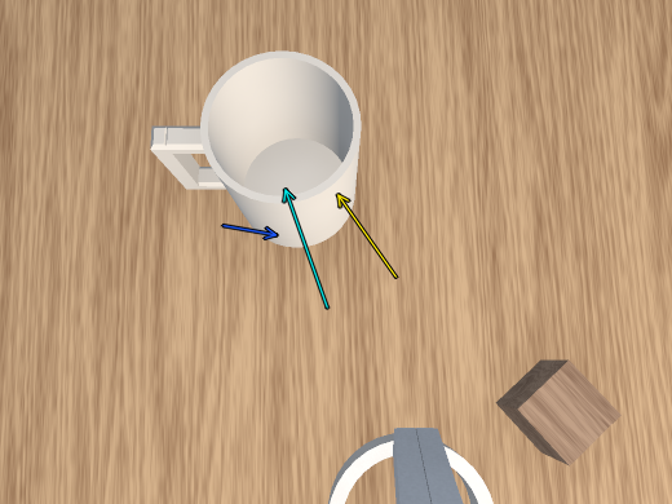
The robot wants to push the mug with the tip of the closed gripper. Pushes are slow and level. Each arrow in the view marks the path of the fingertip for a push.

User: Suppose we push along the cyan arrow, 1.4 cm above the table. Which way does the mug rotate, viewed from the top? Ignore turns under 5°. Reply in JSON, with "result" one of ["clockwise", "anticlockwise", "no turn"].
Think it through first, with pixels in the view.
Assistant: The push goes from (327, 307) to (285, 190).
In the view, it goes mostly up.
The center of mass is at (280, 167). Projected to the push's height, it's at (285, 183).
The push's line passes through the center of mass.
Pushing up, through the center of mass, slides it with almost no turn.
Answer: {"result": "no turn"}
